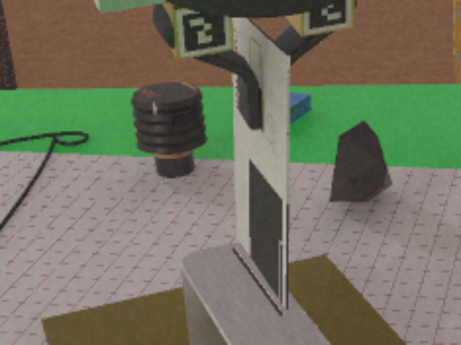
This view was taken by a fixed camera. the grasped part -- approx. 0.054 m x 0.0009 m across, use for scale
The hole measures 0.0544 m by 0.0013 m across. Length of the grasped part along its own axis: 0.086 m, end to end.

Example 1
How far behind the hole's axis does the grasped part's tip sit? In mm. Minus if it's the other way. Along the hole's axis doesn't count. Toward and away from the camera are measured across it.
0

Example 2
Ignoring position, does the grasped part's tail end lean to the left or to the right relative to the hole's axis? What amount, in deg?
Right, 4°

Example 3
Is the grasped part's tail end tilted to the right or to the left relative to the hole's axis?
Right

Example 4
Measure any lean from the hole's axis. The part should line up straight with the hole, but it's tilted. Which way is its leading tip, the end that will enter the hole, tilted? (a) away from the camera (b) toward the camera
a

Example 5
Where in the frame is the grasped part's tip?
(260, 270)

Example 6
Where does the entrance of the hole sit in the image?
(256, 279)

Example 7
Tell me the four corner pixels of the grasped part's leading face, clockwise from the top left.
(236, 237), (239, 237), (286, 307), (284, 308)

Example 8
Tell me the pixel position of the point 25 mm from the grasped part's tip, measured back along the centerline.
(260, 205)

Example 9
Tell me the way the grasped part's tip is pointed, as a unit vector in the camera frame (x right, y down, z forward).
[-0.06, 0.89, 0.44]

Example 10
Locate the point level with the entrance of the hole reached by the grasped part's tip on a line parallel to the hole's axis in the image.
(261, 279)

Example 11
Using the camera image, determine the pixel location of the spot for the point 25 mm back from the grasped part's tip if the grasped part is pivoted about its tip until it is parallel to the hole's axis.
(254, 204)
